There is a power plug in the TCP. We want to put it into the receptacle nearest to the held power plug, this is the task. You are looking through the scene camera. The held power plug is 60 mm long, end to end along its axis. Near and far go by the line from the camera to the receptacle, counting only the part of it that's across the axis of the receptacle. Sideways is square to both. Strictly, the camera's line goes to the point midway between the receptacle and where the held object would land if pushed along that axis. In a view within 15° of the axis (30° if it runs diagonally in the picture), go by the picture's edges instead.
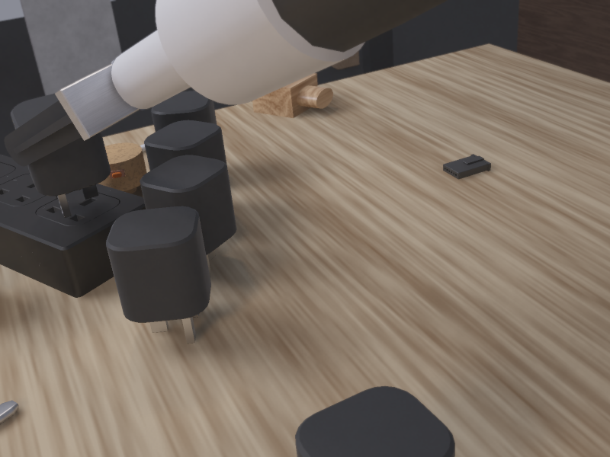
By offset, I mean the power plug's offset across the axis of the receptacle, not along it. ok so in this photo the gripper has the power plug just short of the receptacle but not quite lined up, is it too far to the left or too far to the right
too far to the right
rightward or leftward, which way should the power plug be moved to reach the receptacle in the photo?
leftward
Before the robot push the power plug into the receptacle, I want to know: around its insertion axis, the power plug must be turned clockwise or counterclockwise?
Counterclockwise
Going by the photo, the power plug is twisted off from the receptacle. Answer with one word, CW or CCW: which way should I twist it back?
CCW
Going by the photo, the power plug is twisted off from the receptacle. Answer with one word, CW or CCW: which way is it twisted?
CW
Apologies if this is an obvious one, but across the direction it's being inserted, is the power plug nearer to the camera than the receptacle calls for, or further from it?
nearer
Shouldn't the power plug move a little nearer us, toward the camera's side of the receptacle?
No
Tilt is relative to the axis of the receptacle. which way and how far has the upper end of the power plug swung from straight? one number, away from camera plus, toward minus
-8.4°
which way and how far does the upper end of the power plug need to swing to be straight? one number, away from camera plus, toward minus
+8.4°
